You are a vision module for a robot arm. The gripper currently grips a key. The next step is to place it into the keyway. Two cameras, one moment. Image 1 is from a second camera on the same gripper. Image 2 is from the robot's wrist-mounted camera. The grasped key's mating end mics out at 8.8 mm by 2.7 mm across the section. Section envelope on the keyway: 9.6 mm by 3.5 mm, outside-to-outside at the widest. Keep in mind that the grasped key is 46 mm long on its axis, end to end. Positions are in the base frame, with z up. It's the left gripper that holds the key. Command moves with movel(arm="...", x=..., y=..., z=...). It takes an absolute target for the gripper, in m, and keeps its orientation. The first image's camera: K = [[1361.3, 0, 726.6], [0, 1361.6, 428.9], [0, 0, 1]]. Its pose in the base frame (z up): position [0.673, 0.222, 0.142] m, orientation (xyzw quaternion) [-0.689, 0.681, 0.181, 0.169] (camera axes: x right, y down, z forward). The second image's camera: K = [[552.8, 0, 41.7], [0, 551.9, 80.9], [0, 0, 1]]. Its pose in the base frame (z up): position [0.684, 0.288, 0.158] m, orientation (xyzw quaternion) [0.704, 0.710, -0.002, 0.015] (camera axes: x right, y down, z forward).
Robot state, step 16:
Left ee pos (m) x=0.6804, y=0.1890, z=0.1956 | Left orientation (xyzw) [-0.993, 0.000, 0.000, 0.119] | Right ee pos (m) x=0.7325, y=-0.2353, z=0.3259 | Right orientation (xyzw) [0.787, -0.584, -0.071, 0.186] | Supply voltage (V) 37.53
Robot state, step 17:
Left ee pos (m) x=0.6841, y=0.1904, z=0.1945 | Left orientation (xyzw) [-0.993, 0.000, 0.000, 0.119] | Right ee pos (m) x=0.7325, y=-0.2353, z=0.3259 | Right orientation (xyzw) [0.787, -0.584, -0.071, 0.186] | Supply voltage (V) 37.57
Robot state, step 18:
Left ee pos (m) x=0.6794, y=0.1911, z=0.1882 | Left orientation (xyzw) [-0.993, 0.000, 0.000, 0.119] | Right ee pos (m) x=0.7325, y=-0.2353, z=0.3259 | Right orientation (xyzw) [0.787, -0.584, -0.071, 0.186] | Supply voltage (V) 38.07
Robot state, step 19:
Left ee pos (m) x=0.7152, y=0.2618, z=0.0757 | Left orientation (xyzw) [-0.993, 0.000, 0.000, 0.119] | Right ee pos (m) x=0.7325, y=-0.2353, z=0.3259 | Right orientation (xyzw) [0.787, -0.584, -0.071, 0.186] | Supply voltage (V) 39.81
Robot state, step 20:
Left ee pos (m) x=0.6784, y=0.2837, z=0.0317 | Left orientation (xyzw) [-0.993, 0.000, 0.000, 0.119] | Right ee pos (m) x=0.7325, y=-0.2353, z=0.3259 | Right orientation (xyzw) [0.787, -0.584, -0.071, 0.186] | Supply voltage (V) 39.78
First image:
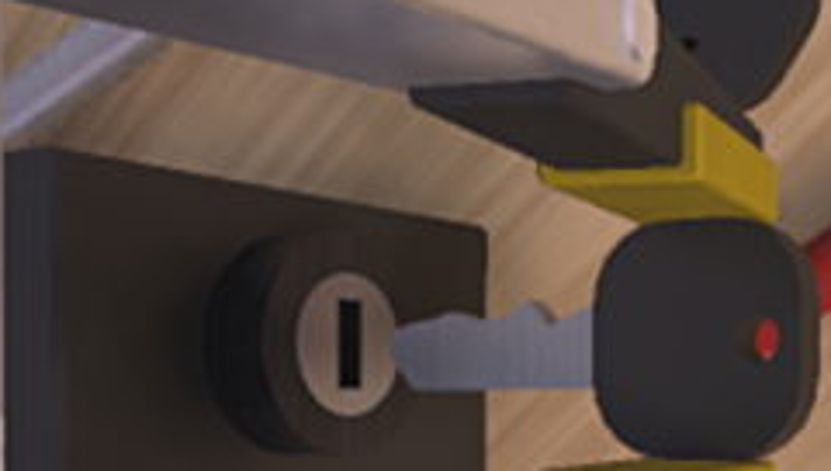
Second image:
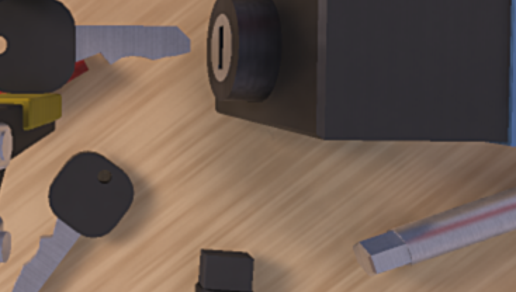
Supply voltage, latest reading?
39.78 V
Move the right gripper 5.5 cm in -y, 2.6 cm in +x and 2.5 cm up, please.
movel(arm="right", x=0.7585, y=-0.2903, z=0.3509)
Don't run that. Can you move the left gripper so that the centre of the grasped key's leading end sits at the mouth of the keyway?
movel(arm="left", x=0.6787, y=0.2908, z=0.0315)
